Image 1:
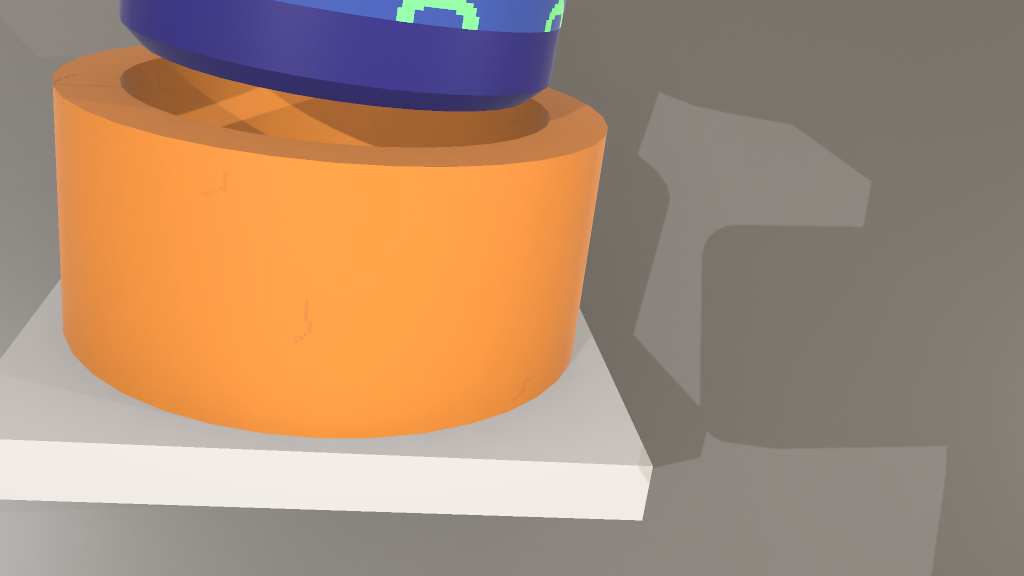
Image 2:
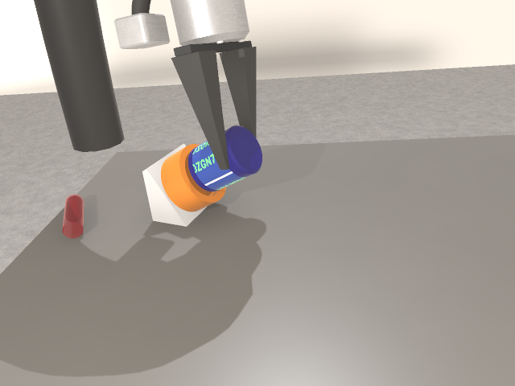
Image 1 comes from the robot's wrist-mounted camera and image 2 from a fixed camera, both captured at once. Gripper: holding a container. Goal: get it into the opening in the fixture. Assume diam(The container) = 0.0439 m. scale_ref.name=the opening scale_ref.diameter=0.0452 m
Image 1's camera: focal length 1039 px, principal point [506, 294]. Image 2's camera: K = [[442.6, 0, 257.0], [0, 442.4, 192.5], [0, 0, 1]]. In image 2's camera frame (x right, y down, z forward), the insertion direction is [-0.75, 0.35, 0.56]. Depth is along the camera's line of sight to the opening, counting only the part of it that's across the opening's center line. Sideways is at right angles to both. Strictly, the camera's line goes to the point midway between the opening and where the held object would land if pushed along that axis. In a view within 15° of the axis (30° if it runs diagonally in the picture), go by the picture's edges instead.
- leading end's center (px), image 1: [341, 63]
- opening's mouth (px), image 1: [342, 91]
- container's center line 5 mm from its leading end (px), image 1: [346, 15]
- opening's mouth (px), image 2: [204, 172]
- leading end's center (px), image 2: [205, 169]
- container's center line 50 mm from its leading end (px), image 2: [244, 149]
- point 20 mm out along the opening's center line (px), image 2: [219, 164]
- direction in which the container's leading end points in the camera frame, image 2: [-0.73, 0.31, 0.60]
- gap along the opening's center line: 3.3 mm
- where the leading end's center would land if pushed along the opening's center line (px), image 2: [203, 171]
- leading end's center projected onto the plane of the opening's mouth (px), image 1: [339, 94]

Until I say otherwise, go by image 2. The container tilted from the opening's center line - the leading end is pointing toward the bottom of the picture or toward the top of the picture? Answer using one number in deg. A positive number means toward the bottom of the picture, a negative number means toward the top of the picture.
-1.2

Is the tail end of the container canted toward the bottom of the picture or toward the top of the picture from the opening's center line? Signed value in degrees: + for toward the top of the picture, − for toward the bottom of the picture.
-1.2

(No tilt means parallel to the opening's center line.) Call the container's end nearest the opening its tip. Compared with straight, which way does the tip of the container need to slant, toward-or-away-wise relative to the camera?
Toward the camera

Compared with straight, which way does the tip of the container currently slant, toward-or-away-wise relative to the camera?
Away from the camera

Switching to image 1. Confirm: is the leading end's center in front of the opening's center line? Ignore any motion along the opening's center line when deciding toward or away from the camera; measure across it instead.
yes

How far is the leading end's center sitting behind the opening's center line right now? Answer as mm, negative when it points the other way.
-1.8

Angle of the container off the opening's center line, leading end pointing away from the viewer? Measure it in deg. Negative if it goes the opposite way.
-0.8
